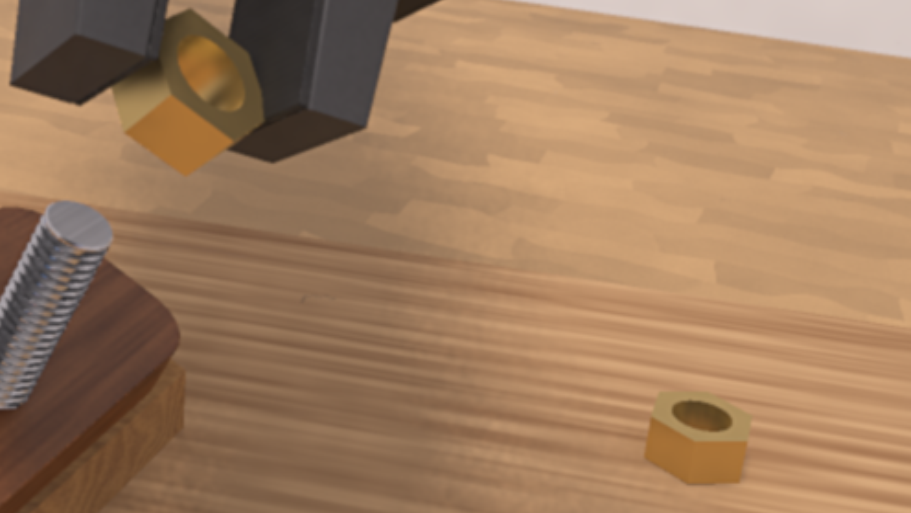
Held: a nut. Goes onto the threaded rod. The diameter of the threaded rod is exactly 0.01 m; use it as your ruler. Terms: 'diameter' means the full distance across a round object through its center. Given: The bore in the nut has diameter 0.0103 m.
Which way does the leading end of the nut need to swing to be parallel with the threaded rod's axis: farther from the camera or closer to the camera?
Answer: closer
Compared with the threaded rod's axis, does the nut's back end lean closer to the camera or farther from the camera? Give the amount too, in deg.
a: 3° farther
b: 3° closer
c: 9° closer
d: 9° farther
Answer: c
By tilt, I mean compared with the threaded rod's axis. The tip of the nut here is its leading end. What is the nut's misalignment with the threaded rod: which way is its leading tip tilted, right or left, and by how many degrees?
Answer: Left, 19 degrees
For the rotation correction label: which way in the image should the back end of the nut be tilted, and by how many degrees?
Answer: Left, 19°
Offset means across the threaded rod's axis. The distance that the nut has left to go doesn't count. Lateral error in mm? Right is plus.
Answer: 2.7 mm
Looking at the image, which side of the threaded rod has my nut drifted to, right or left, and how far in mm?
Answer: Right, 2.7 mm
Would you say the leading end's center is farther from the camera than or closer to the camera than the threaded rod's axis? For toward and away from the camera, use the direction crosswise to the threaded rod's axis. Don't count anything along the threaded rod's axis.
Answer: closer
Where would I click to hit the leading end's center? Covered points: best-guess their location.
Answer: (164, 110)
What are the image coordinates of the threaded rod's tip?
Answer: (80, 223)
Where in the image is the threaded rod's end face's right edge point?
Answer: (112, 239)
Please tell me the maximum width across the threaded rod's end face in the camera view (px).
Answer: 73
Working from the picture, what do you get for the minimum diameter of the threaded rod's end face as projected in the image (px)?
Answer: 41
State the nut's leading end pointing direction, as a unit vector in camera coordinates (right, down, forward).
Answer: [-0.70, 0.51, 0.51]
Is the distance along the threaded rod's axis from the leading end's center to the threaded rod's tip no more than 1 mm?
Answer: no
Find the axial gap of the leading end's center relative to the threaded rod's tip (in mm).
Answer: 24.7
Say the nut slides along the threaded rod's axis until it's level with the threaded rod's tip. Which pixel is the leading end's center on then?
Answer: (83, 262)
